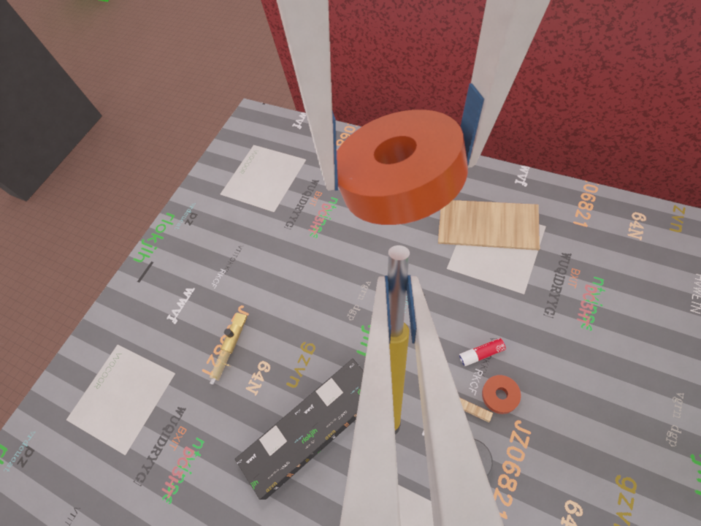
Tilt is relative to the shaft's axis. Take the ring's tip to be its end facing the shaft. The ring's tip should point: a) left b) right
a
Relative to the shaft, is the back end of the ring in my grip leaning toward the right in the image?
No
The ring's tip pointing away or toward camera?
away
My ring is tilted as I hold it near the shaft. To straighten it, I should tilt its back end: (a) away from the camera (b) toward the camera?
a
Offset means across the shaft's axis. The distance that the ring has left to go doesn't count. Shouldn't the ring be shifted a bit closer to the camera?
Yes
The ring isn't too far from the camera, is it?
Yes, it is.
